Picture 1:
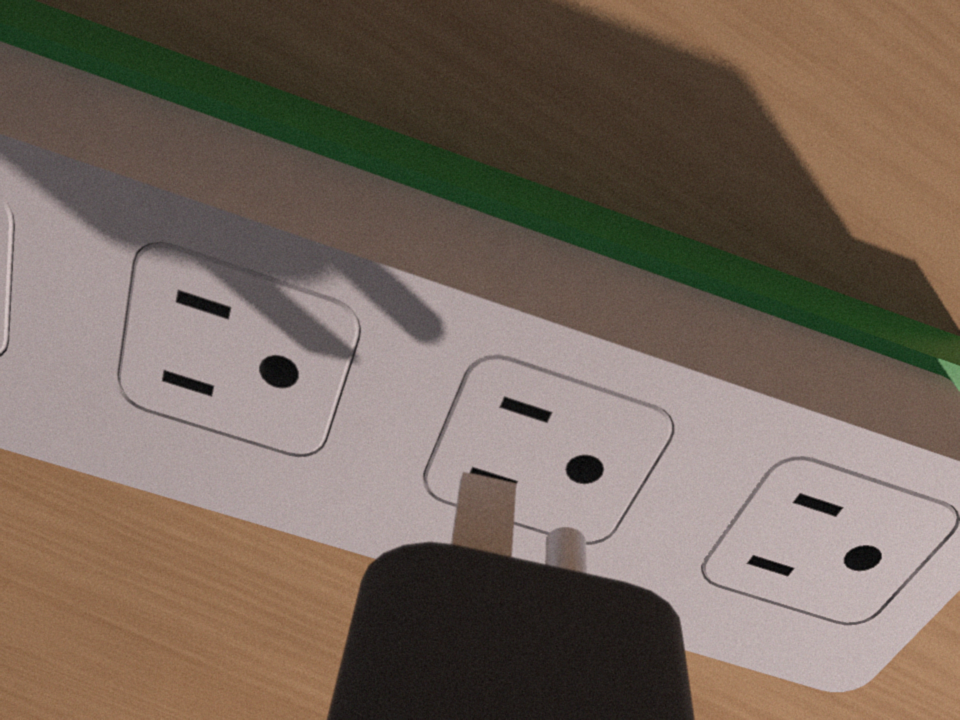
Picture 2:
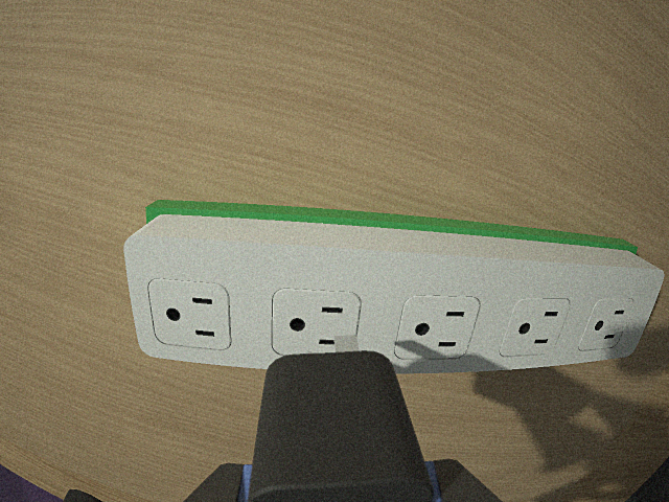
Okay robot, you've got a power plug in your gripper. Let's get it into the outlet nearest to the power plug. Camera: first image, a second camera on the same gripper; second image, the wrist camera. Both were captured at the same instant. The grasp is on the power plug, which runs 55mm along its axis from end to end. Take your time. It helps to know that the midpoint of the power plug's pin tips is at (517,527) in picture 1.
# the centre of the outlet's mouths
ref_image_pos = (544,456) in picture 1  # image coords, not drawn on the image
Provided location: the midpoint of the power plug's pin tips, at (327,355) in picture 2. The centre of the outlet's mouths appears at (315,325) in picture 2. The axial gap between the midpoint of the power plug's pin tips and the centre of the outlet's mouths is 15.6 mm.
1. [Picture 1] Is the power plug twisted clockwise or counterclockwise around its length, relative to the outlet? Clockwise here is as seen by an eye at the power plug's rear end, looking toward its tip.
Counterclockwise
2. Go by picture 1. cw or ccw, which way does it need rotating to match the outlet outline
cw
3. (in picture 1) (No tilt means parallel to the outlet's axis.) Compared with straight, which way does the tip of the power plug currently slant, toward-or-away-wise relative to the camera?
Toward the camera
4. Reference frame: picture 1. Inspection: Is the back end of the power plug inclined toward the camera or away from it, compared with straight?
The back end is inclined 2° away from the camera.
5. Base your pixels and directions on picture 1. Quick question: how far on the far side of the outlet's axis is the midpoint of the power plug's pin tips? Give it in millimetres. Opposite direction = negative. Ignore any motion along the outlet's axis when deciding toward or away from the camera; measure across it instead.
-1.8
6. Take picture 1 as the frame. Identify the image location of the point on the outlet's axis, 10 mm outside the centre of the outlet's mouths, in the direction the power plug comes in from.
(544,507)
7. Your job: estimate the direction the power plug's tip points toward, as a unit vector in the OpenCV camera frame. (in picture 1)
[0.08, -0.57, 0.82]
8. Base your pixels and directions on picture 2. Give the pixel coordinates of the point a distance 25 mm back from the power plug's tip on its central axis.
(332,413)
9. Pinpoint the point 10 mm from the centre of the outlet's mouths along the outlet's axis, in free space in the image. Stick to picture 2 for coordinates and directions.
(315,342)
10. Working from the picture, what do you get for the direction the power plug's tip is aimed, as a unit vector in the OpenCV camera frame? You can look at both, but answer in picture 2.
[-0.06, -0.32, 0.95]
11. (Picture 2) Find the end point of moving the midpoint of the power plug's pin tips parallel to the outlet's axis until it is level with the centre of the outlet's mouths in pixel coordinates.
(325,327)
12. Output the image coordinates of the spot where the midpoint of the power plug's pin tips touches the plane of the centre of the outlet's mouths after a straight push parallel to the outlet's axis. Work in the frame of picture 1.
(521,445)
